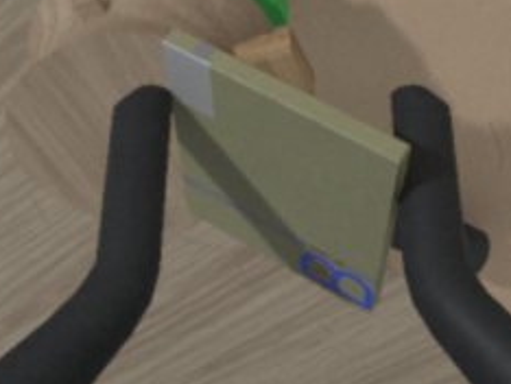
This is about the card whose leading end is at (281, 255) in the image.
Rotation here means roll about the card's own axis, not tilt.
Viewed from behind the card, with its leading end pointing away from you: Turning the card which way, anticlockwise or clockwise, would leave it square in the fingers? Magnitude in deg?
32 degrees anticlockwise

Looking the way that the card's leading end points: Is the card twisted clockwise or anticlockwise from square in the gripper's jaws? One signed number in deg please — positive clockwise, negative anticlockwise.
32

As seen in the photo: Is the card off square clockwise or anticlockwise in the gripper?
Clockwise

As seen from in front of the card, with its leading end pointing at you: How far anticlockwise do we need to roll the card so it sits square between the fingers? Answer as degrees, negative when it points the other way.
-32
